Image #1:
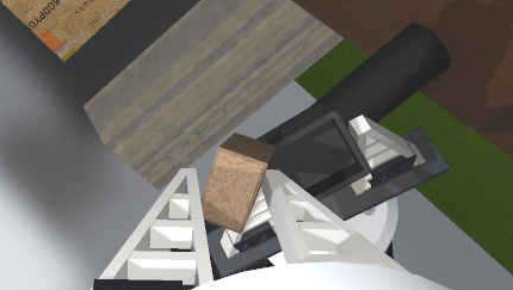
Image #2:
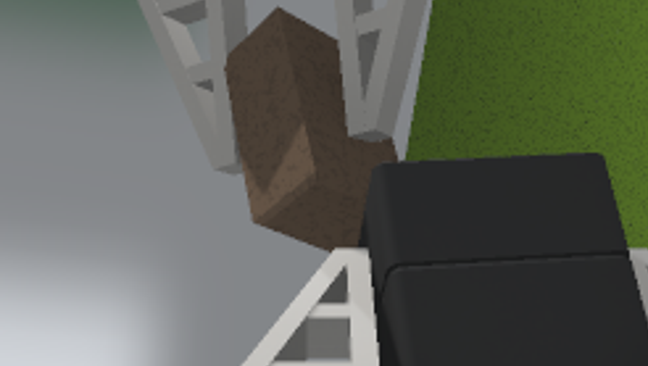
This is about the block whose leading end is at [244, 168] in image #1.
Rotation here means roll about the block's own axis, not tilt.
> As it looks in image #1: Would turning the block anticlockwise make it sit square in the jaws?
Yes

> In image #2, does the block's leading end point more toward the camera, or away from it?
Toward

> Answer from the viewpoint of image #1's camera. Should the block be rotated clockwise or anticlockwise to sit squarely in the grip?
Anticlockwise

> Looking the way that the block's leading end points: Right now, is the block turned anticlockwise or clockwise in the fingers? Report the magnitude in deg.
Clockwise, 16°

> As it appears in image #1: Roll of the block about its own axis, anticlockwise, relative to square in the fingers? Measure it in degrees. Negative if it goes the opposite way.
-16
